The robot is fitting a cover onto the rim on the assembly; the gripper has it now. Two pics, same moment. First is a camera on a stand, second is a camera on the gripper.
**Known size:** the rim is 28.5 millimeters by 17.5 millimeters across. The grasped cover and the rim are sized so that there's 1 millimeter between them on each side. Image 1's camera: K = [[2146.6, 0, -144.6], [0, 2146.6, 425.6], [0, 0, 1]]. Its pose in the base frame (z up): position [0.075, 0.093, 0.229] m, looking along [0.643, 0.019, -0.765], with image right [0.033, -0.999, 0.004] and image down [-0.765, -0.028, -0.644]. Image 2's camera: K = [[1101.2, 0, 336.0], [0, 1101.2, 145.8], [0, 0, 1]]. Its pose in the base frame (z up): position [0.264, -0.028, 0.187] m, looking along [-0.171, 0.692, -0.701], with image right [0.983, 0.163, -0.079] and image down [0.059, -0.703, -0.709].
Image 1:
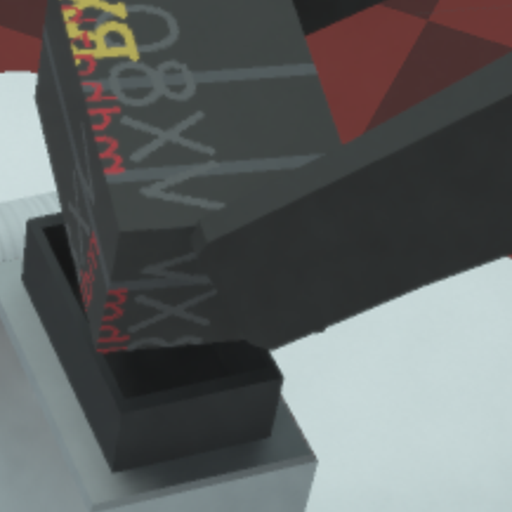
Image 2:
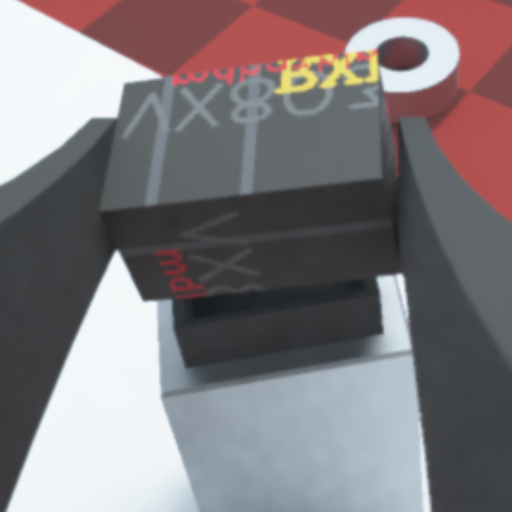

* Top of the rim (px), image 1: (151, 295)
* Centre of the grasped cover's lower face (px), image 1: (173, 212)
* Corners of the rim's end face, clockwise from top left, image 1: (26, 219), (179, 188), (284, 377), (121, 414)
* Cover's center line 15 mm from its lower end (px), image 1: (196, 109)
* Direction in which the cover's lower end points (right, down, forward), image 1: [-0.03, 0.57, 0.82]
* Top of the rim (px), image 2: (270, 262)
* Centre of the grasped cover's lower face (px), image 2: (274, 222)
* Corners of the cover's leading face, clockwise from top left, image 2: (162, 176), (395, 147), (402, 276), (143, 304)
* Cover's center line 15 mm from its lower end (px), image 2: (249, 144)
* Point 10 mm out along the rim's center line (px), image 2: (261, 215)
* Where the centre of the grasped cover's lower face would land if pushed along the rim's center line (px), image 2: (283, 270)
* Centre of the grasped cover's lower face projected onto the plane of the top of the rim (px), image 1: (161, 281)
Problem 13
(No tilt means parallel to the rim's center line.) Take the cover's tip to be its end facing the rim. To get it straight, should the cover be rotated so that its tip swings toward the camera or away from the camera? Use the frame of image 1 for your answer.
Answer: Toward the camera
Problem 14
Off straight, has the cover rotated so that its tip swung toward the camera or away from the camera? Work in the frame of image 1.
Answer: Away from the camera
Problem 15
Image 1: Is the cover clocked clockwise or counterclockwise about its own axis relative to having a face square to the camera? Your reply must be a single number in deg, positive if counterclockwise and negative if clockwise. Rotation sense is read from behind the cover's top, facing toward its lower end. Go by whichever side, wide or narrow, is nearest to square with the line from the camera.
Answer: 22
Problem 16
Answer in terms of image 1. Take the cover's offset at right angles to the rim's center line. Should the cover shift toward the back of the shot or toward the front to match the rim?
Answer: Toward the front
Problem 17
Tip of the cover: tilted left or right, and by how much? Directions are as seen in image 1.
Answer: Left by 2°
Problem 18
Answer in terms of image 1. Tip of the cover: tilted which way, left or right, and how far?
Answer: 2° to the left
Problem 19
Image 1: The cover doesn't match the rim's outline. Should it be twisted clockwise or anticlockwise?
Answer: anticlockwise
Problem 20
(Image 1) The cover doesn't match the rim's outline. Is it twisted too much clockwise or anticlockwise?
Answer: clockwise
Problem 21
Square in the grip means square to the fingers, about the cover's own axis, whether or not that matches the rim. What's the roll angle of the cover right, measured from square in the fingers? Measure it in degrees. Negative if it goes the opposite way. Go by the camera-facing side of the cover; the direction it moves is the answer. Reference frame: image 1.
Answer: 0
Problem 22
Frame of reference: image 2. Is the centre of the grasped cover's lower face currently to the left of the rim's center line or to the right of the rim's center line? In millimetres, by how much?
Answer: Right, 2 mm
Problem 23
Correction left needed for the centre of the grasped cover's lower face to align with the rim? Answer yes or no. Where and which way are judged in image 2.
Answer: Yes
